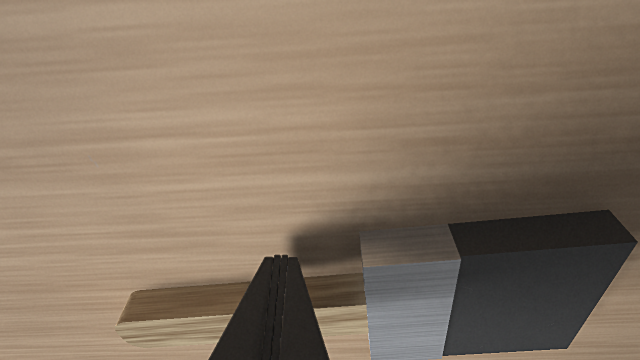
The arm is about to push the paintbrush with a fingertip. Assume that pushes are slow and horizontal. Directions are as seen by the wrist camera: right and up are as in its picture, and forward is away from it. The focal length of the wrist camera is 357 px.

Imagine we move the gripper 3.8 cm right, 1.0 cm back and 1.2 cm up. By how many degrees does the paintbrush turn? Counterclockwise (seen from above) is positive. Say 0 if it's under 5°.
-16

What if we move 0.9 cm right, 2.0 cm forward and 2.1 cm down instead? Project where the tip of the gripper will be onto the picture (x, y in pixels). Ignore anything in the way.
(311, 314)

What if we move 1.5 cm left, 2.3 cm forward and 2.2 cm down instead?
(247, 314)
